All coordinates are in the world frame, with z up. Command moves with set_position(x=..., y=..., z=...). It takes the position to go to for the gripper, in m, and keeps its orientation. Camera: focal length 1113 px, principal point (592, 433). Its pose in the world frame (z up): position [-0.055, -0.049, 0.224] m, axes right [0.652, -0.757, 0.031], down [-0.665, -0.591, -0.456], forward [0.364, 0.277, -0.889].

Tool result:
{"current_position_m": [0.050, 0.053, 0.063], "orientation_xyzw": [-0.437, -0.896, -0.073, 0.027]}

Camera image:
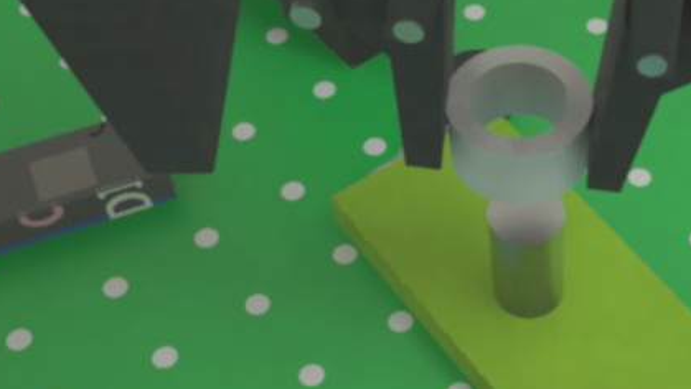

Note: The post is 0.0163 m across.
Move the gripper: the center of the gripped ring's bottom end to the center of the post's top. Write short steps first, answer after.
Now at [0.050, 0.053, 0.063]
Move by [0.001, 0.000, -0.020]
x: 0.050 + 0.001 = 0.051
y: 0.053 + 0.000 = 0.053
z: 0.063 - 0.020 = 0.043
Answer: set_position(x=0.051, y=0.053, z=0.043)
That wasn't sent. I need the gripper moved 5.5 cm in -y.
set_position(x=0.050, y=-0.002, z=0.063)
